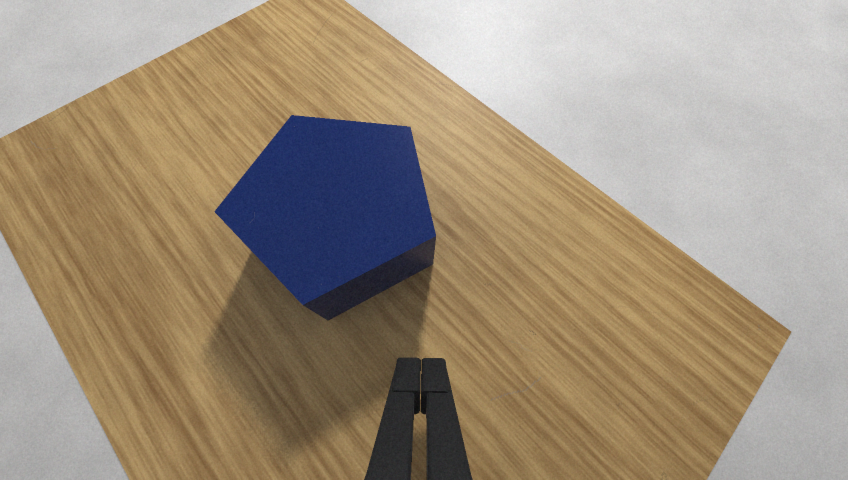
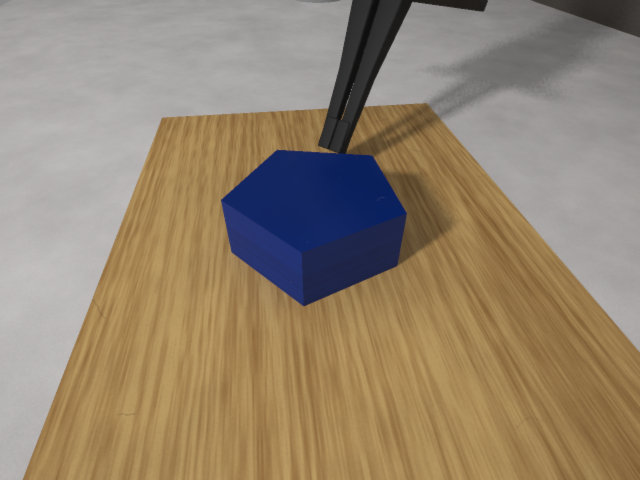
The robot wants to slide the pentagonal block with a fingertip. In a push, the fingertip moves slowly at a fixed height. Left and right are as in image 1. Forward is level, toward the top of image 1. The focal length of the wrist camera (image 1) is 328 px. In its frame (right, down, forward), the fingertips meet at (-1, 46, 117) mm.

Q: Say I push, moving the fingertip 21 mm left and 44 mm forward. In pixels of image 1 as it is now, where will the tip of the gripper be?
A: (369, 254)

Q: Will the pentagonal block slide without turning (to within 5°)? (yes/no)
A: yes

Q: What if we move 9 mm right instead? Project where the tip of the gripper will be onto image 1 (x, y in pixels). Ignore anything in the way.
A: (445, 368)

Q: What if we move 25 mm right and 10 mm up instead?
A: (497, 367)

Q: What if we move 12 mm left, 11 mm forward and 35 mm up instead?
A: (376, 320)

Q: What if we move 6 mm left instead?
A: (405, 368)

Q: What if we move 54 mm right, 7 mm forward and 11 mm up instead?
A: (582, 344)
